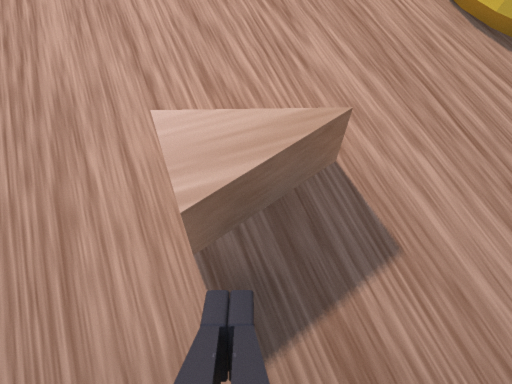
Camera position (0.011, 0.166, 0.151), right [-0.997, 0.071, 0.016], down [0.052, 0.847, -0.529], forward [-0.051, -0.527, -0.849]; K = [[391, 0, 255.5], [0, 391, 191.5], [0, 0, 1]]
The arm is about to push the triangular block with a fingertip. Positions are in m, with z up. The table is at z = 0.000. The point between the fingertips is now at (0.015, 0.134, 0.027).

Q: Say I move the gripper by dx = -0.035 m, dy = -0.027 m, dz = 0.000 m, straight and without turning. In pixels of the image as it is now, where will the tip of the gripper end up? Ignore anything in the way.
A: (326, 231)

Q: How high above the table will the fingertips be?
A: 0.027 m

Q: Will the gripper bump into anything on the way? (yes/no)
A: no
